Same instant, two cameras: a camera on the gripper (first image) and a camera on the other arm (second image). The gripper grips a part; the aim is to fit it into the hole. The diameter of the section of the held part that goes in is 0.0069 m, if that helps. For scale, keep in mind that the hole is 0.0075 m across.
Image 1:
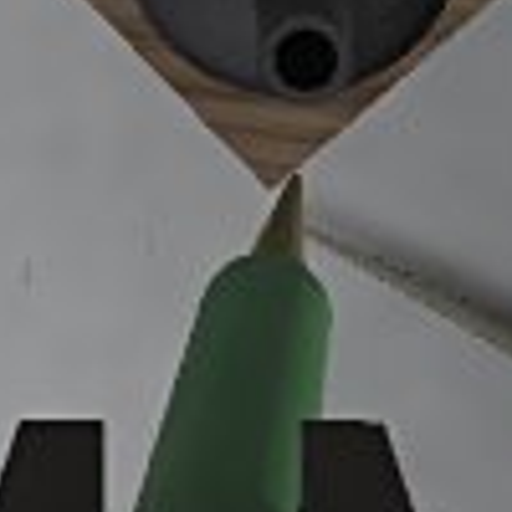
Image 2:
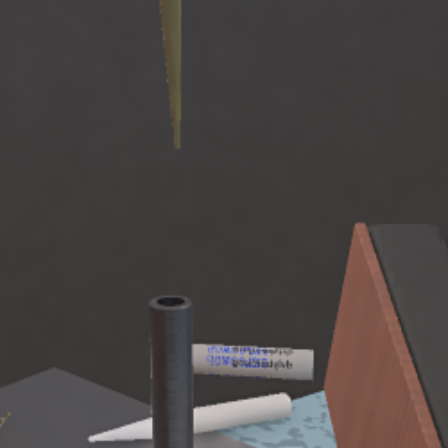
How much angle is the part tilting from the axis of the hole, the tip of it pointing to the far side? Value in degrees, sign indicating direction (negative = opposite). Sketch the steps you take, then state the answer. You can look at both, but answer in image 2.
If it were straight, the part would be seen about 81° from end-on
It's seen about 73° from end-on
Its rear end leans 81 - 73 = 8° to the near side, so its tip points to the far side
Final answer: 8
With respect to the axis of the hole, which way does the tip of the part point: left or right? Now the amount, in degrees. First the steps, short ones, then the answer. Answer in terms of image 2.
Tip at (177,148)
30 mm back along its center line: (171,23)
If it were straight, that would be at (175,22)
The difference has a component of 4.6 px left
At about 4.25 px/mm, that's 4.6 / 4.25 = 1.1 mm
Its rear end leans asin(1.1 / 30) = 2° that way, so its tip points right
Final answer: Right, 2°
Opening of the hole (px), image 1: (305,60)
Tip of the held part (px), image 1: (295,180)
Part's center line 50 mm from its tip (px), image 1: (269,300)
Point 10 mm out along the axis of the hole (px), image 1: (308,84)
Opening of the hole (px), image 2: (170,301)
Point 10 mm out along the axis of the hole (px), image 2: (170,264)
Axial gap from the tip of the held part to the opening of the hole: 40.4 mm
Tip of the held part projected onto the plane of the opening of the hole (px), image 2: (179,302)
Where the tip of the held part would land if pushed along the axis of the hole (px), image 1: (286,69)
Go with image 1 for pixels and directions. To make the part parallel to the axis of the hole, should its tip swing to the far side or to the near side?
Near side
